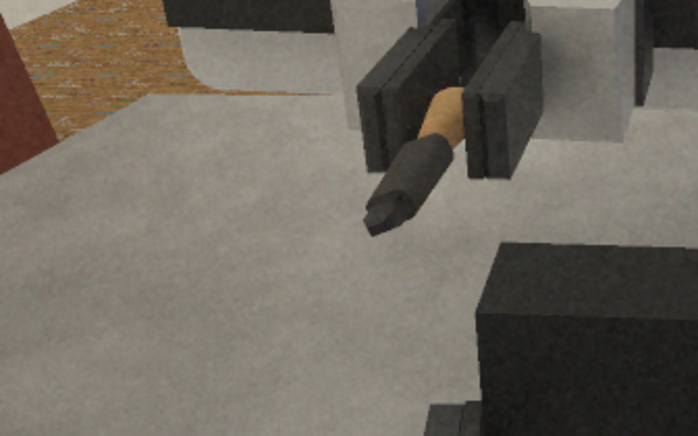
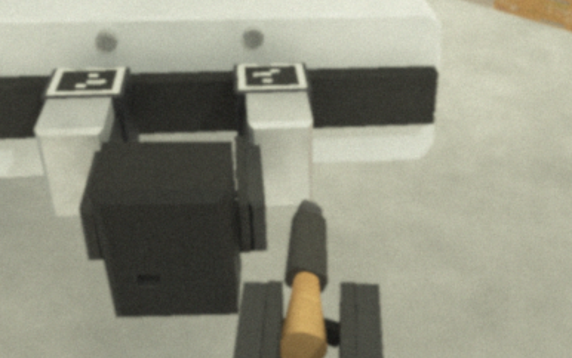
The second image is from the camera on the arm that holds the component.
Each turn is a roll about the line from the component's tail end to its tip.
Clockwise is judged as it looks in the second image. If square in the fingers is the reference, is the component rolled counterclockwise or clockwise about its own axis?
Clockwise
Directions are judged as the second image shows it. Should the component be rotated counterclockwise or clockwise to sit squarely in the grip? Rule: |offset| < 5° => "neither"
Counterclockwise
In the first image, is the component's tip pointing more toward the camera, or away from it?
Toward
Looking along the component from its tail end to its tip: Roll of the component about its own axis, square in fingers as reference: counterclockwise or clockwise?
Clockwise
